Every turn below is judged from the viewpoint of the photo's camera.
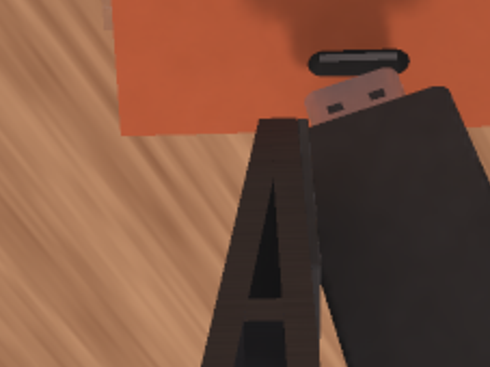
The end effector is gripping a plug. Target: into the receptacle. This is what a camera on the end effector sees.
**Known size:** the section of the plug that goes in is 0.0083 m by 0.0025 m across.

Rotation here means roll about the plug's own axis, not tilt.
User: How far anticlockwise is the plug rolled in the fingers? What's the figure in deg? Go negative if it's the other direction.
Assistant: 15

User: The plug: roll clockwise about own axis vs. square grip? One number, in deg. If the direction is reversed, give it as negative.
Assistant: -15
